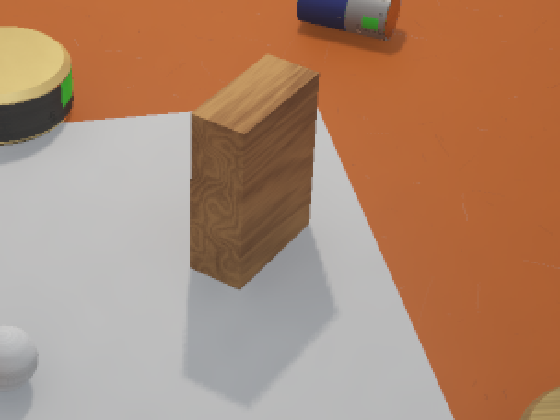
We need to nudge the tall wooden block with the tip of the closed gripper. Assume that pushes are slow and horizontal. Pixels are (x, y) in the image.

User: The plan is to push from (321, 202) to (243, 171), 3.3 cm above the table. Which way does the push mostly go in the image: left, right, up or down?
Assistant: left

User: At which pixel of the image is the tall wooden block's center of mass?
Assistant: (253, 171)

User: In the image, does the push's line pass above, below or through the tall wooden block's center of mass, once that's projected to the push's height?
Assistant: Above it

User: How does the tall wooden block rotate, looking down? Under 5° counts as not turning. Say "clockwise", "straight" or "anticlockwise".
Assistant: anticlockwise
